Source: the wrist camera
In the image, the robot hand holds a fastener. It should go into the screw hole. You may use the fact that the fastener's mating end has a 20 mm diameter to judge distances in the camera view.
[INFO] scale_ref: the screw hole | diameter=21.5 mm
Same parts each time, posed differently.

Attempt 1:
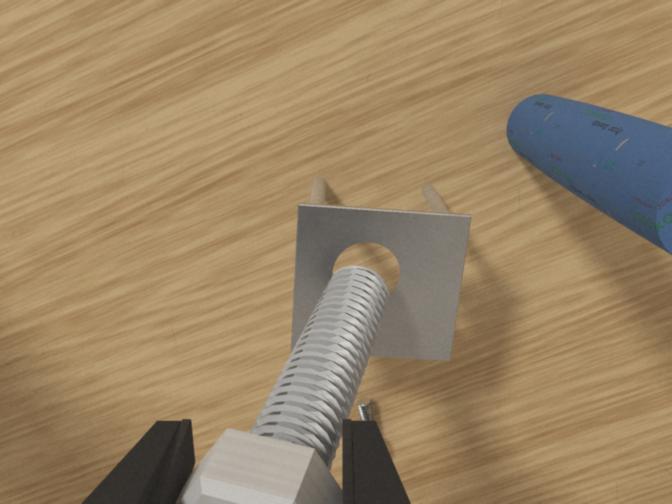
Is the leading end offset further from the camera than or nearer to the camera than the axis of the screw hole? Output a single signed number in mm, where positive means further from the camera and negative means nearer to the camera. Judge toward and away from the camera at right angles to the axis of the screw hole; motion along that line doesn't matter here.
2.8
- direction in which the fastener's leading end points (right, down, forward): [0.26, -0.50, 0.83]

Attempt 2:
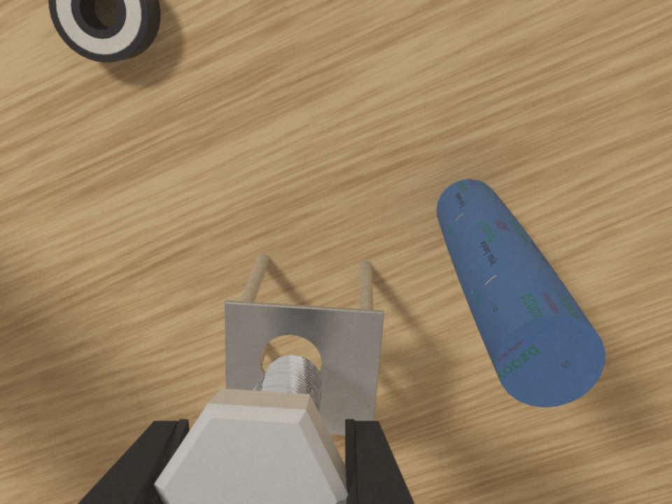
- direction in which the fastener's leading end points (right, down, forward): [0.01, -0.02, 1.00]

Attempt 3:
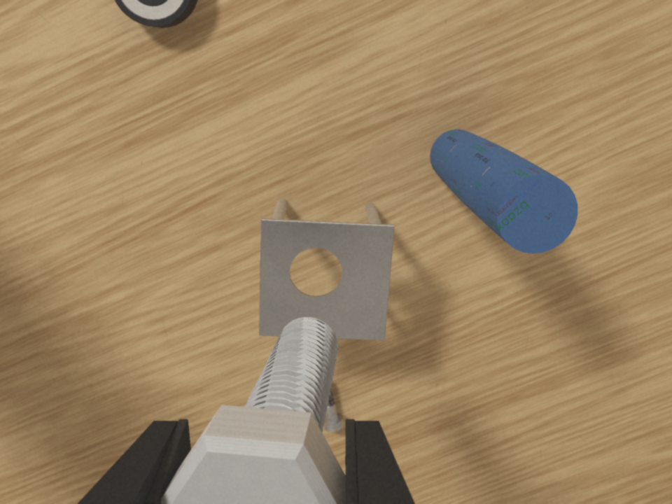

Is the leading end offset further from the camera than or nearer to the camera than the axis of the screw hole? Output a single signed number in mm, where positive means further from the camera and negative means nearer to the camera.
4.8
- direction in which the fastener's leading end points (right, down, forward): [0.07, -0.22, 0.97]

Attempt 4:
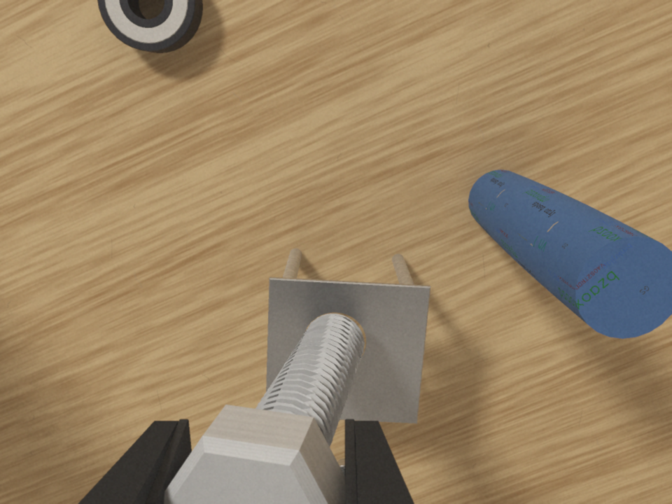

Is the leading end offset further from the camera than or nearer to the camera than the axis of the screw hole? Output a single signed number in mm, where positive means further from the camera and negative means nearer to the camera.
-4.5
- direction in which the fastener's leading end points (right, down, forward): [0.18, -0.24, 0.95]

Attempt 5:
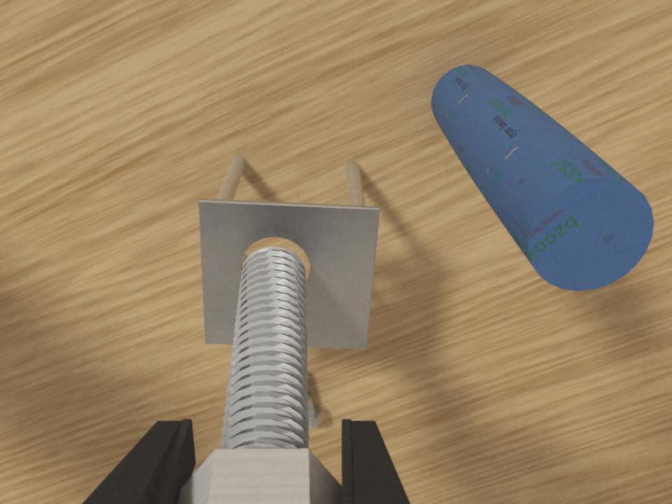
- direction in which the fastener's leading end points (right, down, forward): [-0.05, -0.59, 0.80]

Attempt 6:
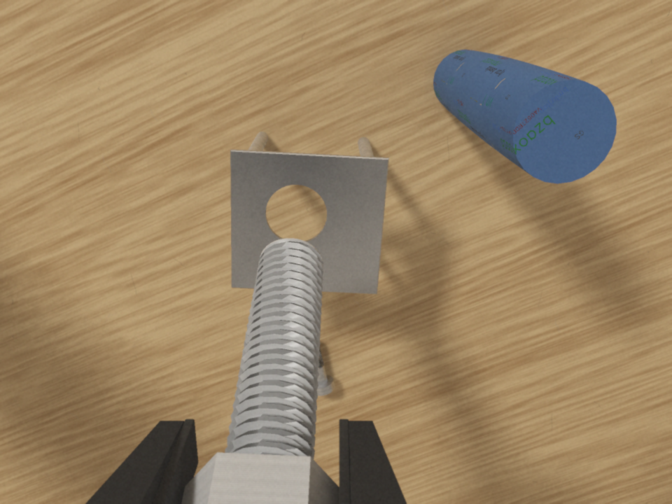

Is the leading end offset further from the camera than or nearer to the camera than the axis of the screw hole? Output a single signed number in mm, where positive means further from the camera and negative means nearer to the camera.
4.8
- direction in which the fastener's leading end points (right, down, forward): [0.01, -0.64, 0.77]
